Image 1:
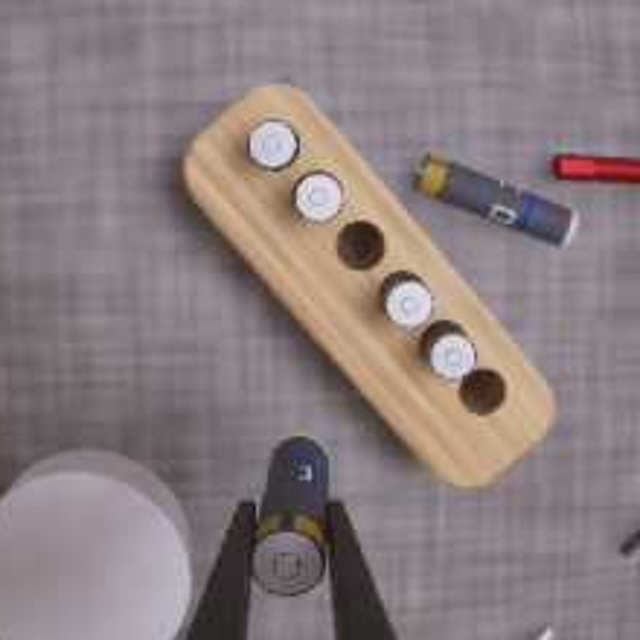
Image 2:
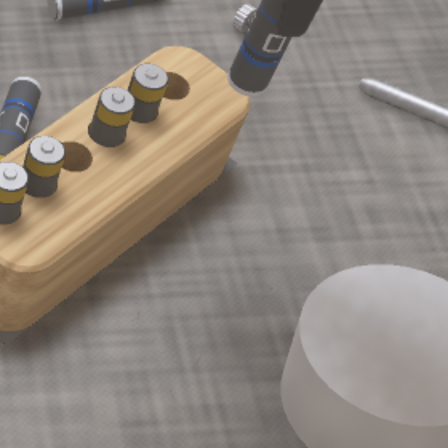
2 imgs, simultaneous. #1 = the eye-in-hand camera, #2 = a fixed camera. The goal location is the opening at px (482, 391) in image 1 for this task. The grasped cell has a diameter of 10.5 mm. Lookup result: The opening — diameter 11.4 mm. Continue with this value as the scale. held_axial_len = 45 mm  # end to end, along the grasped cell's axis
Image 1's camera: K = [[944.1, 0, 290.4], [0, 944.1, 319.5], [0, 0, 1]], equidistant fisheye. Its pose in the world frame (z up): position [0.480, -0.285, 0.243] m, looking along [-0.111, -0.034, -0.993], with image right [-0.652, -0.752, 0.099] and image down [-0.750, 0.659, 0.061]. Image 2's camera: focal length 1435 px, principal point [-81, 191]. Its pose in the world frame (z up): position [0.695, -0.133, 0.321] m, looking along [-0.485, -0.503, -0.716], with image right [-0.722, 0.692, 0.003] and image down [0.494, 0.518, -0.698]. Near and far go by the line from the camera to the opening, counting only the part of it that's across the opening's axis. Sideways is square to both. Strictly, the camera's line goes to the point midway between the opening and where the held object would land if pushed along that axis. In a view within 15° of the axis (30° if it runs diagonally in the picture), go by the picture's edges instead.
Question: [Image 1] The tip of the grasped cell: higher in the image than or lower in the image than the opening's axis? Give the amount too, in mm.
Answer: 1.0 mm lower
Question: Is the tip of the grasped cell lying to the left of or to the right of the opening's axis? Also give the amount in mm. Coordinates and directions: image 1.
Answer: 42.1 mm left
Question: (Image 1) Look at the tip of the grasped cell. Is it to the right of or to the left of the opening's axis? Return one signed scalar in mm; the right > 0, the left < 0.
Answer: -42.1
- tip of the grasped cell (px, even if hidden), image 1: [300, 460]
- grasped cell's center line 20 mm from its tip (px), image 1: [295, 500]
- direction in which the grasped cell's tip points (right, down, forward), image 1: [0.05, -0.18, 0.98]
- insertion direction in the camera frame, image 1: [0.02, -0.16, 0.99]
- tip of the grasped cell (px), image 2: [246, 81]
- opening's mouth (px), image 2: [171, 85]
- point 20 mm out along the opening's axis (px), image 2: [188, 39]
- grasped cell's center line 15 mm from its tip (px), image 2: [265, 42]
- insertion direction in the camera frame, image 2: [-0.11, 0.61, 0.78]
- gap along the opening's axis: 48.5 mm
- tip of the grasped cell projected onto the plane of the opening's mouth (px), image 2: [197, 196]
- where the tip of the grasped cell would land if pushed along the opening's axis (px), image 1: [301, 396]
